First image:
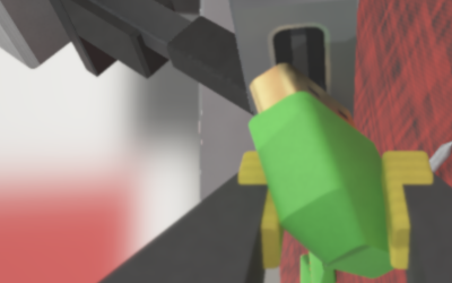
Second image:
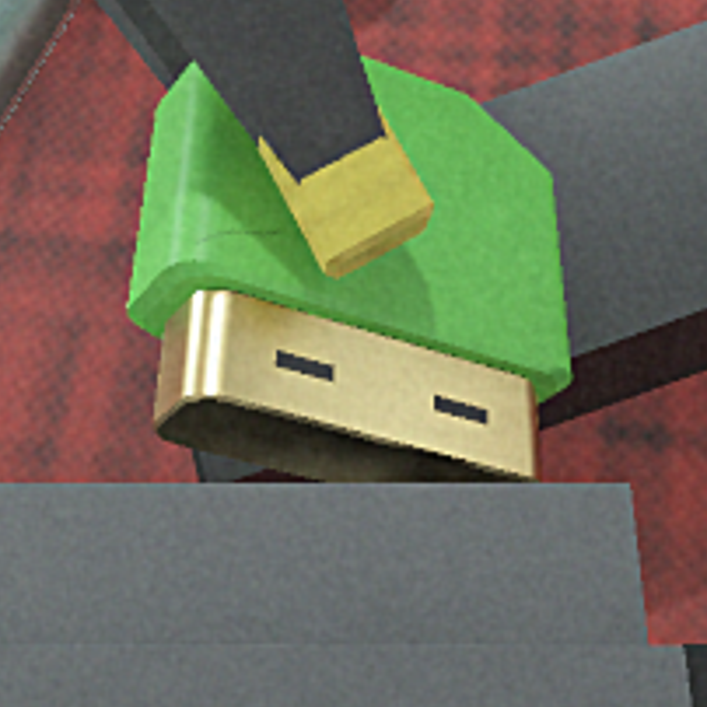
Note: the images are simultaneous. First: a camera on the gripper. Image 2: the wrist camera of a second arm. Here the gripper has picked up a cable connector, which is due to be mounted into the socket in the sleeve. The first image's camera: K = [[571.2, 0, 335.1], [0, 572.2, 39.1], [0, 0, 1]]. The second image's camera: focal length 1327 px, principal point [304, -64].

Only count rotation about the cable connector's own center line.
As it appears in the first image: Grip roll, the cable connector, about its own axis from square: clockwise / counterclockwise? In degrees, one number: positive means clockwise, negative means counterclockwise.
-27

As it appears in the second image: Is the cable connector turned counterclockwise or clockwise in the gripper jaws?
clockwise

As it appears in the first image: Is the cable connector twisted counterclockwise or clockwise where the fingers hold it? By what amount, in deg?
counterclockwise, 27°

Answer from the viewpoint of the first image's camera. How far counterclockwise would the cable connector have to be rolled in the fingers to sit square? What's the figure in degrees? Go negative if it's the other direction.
-27
